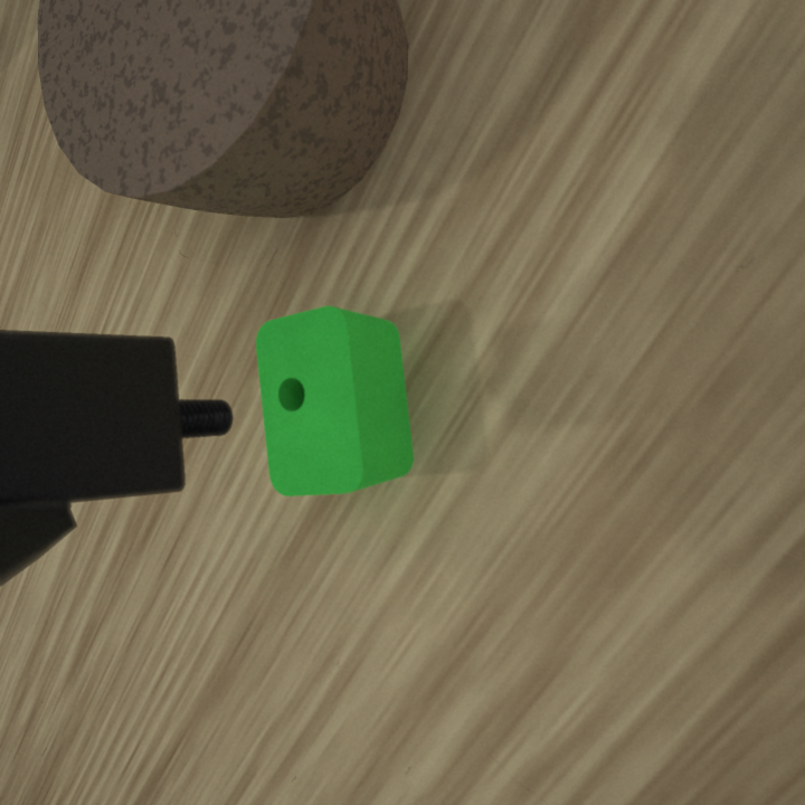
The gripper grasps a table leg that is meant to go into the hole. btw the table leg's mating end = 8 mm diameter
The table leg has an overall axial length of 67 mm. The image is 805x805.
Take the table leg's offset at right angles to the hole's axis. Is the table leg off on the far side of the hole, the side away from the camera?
No

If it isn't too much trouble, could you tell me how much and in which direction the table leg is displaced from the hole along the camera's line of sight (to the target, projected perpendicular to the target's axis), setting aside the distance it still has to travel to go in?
3 mm toward the camera

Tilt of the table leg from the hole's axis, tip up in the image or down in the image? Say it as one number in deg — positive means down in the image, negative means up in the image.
+1

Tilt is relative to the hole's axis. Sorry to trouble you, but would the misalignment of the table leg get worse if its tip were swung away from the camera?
No

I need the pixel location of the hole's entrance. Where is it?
x=291, y=394

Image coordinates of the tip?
x=221, y=417

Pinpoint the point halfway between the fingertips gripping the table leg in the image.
x=18, y=424

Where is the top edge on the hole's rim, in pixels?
x=290, y=377

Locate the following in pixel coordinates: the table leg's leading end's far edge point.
x=210, y=417

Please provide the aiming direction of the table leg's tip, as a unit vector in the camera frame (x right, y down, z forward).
[0.53, 0.00, 0.85]

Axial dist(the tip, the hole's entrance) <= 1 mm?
No

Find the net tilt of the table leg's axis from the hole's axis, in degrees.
4°
